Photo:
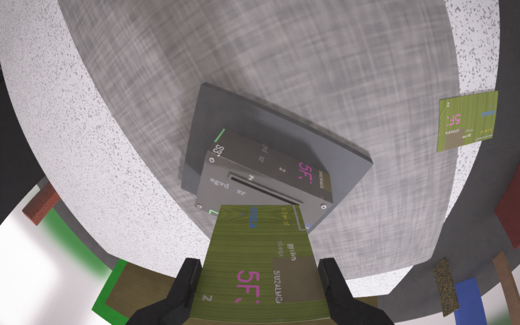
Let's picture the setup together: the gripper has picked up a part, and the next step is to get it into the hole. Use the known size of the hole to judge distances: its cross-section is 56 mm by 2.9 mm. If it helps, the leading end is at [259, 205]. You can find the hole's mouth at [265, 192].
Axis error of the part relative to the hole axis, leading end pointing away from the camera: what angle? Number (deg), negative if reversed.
17
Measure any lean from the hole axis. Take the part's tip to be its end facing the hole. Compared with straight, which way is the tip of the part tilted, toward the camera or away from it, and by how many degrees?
Away from the camera, 17°
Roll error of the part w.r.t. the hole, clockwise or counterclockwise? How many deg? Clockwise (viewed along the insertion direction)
counterclockwise, 23°
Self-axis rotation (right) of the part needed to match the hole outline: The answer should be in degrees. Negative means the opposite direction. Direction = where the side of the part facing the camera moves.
23
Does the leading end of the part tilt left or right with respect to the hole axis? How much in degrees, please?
left, 8°
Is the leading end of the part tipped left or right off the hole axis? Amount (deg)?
left, 8°
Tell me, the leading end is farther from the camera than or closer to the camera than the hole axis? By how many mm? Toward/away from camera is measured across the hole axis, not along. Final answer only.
closer, 0.6 mm
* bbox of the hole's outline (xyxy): [230, 176, 299, 206]
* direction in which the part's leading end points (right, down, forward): [0.00, -0.35, 0.94]
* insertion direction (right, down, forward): [0.18, -0.58, 0.80]
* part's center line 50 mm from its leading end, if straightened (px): [242, 270]
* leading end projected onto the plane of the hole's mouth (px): [263, 191]
